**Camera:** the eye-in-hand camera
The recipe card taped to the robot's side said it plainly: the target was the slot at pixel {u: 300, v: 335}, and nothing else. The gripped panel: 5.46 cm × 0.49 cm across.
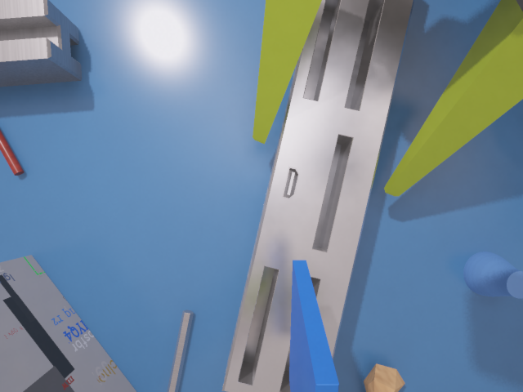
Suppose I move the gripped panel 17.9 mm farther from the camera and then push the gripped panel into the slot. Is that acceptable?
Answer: Not yet. Tilt the gripped panel's back end 6 deg right and 17 deg closer to the camera, pivoting on its leading end. Twist it 13 deg clockwise, as seen from its back end. Then make that move, and guide it straight in.
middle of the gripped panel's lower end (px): [297, 322]
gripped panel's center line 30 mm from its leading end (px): [306, 385]
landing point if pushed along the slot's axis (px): [289, 299]
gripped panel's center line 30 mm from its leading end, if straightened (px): [308, 358]
